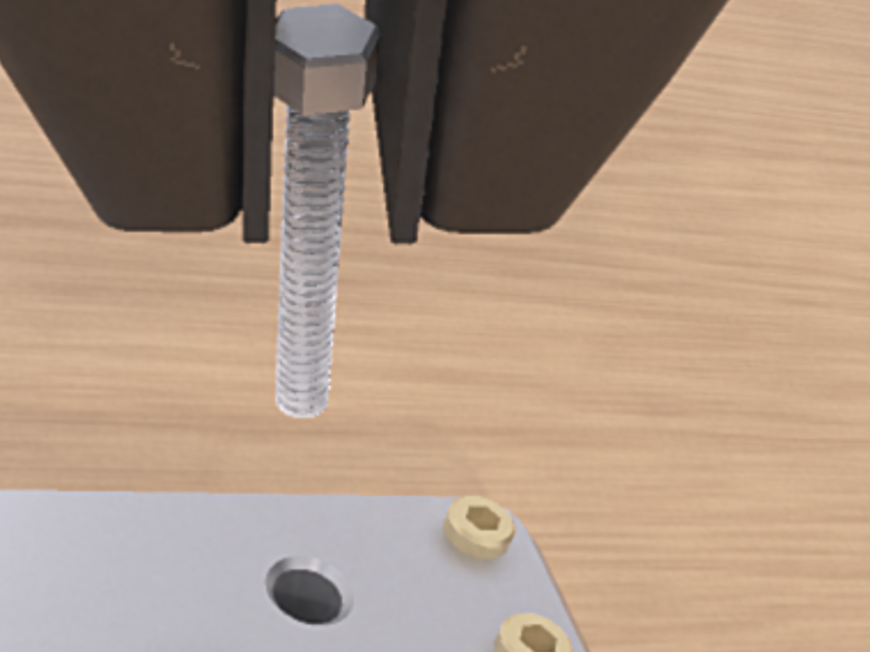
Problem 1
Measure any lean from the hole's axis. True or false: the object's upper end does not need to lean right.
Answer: false

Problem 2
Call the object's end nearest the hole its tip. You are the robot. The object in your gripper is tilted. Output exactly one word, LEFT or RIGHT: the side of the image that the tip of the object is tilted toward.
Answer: RIGHT

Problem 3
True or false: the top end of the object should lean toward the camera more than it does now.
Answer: False

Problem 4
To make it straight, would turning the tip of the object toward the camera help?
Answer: Yes

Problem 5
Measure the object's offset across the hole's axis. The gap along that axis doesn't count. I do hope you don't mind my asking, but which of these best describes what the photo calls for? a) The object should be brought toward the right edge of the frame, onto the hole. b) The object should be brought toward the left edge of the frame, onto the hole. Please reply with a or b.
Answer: a
